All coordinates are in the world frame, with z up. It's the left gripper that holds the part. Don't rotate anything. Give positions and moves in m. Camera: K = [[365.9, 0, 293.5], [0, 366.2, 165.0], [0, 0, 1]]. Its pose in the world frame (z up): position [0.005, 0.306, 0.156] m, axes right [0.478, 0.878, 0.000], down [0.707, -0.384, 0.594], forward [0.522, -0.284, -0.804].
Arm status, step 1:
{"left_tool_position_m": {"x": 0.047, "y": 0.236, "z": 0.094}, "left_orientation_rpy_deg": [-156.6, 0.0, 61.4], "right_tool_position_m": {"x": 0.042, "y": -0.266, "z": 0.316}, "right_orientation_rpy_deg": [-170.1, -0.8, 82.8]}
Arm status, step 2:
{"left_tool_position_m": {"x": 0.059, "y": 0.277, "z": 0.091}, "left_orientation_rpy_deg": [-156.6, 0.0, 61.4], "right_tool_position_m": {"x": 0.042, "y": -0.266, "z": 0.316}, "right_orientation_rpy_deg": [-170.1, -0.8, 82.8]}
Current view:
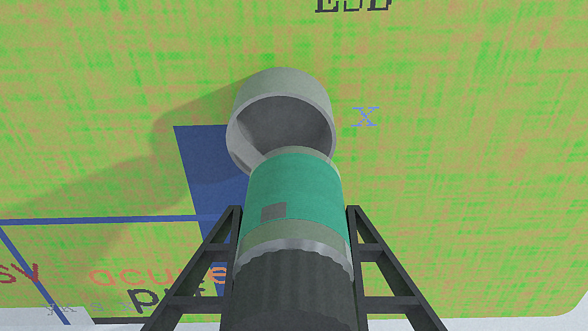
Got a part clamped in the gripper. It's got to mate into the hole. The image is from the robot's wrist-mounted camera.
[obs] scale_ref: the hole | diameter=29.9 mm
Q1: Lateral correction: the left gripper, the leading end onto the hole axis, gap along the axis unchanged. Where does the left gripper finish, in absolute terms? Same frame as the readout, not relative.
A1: {"x": 0.053, "y": 0.276, "z": 0.091}
